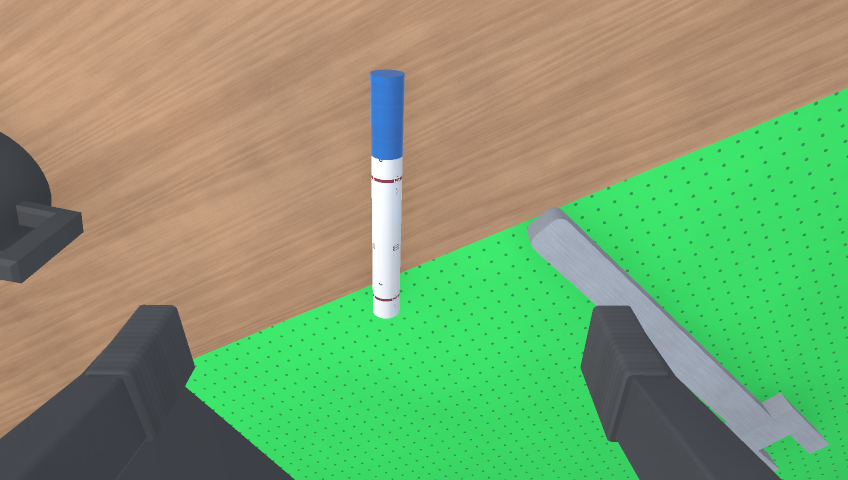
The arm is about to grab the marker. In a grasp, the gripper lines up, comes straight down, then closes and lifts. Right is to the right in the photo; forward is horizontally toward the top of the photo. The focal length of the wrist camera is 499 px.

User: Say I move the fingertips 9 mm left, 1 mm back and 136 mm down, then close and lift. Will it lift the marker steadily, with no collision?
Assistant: Yes.
